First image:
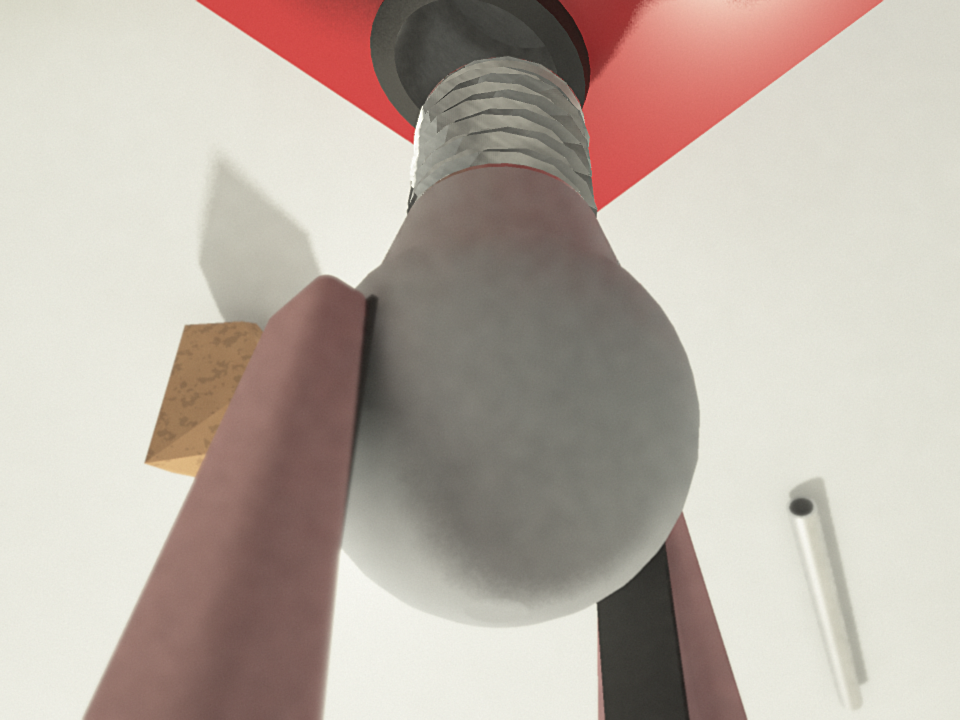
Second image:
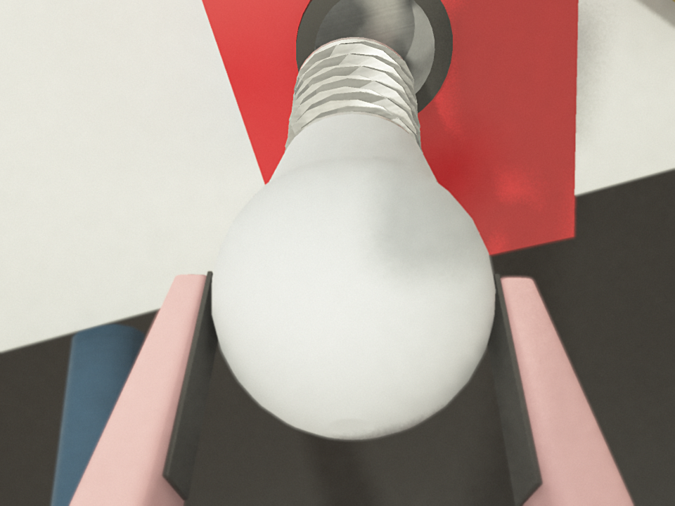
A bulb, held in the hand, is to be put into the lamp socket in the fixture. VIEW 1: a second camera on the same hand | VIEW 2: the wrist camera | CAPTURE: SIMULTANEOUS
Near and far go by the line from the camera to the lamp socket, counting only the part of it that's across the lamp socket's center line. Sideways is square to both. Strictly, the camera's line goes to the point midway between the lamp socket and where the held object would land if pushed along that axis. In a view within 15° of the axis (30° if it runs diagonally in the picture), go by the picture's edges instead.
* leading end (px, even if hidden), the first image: [501, 132]
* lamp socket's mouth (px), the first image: [475, 77]
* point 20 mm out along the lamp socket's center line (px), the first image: [435, 166]
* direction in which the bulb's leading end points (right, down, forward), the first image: [0.02, -0.77, 0.63]
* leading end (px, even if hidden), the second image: [354, 90]
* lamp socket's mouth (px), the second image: [374, 54]
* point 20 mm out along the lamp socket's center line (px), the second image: [386, 79]
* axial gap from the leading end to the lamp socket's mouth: 10.3 mm
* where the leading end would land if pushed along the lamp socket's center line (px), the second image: [350, 76]
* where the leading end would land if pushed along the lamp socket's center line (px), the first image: [519, 87]

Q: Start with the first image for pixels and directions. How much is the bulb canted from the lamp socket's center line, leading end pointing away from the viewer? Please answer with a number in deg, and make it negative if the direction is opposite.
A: +14

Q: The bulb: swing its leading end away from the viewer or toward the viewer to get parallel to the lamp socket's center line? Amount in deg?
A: toward, 14°

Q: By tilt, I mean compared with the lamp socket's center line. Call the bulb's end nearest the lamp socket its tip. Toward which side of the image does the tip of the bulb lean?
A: Left

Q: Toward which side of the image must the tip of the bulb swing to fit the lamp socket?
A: Right
